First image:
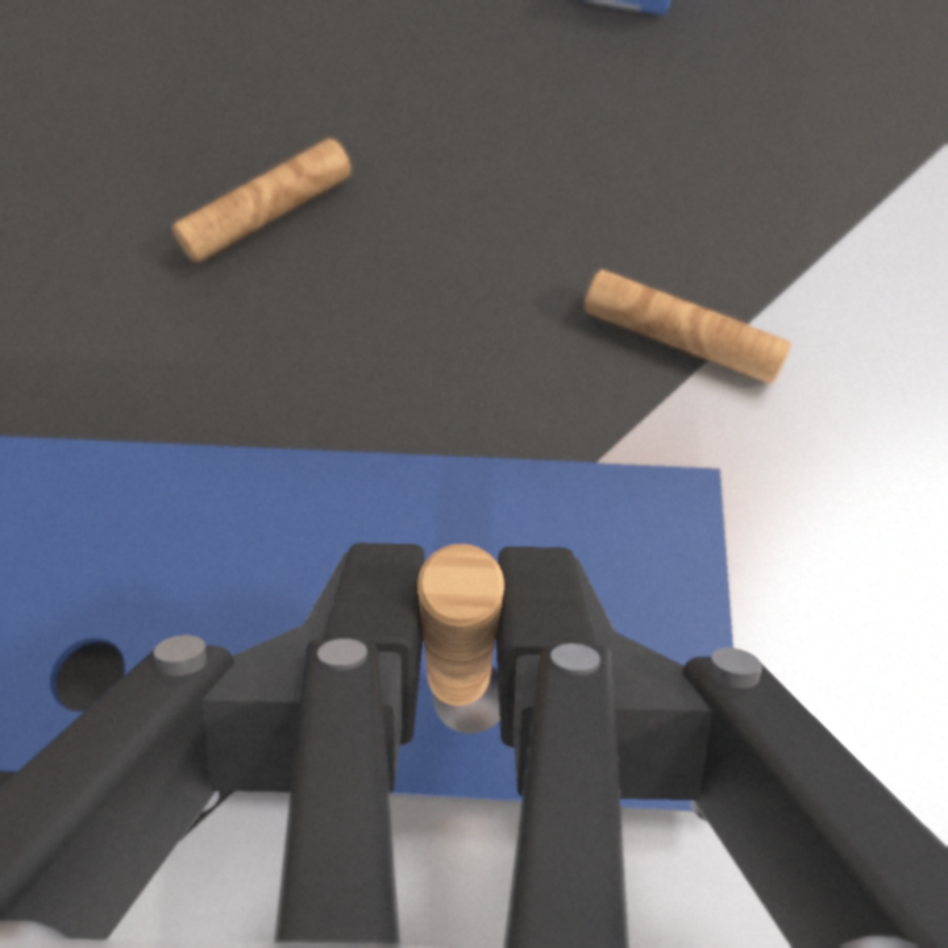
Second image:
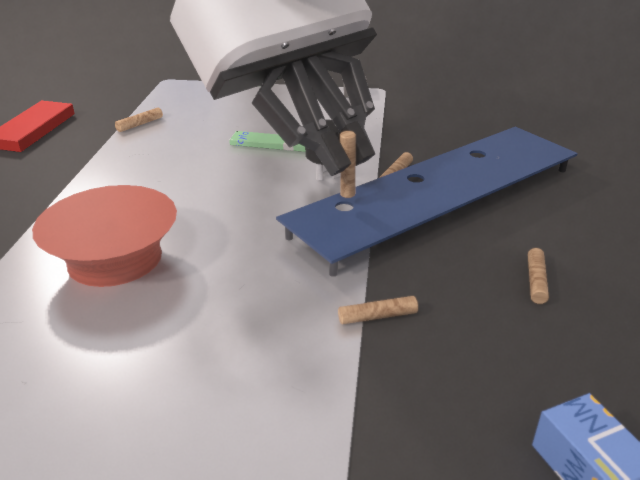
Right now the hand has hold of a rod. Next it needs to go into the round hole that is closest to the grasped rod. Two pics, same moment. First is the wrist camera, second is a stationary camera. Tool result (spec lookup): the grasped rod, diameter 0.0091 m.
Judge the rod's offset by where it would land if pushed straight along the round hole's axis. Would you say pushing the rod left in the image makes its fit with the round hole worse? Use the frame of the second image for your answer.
No

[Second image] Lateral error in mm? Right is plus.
1.9 mm
